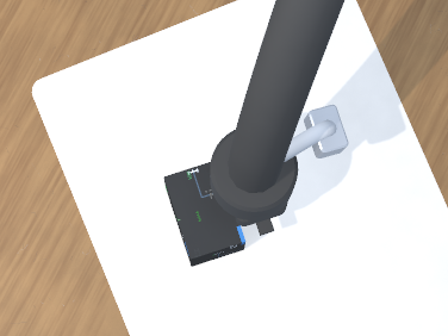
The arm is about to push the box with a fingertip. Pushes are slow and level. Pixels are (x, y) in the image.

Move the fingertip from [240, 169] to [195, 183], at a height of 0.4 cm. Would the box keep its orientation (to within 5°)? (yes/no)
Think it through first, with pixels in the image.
In the image, it goes mostly left.
The center of mass is at [204, 214].
The push's line passes above the center of mass.
Pushing left, above the center of mass, turns it counterclockwise.
Answer: no
